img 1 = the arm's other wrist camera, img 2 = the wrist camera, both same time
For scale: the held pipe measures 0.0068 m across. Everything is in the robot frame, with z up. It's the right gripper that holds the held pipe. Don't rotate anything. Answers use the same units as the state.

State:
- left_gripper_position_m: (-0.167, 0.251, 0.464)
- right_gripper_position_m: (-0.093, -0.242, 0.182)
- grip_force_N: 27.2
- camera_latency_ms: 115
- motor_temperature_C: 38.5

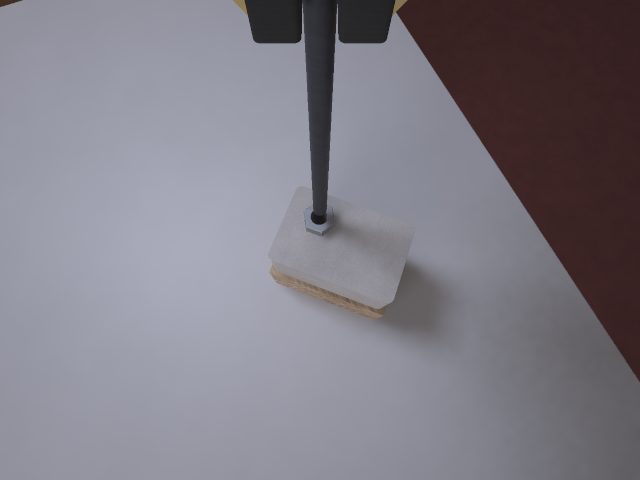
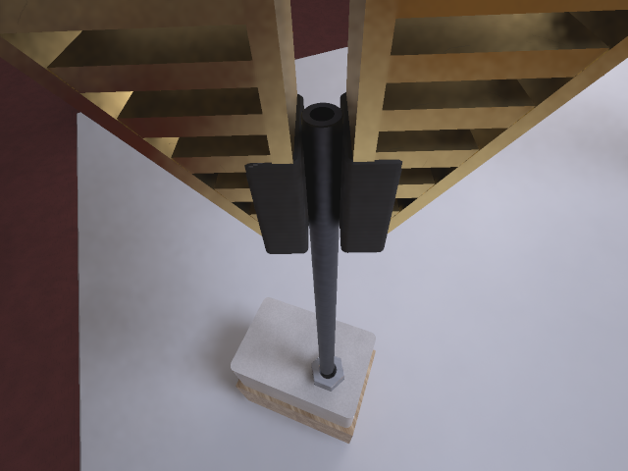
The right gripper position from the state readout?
(-0.093, -0.242, 0.182)
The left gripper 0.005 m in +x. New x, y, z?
(-0.162, 0.251, 0.464)
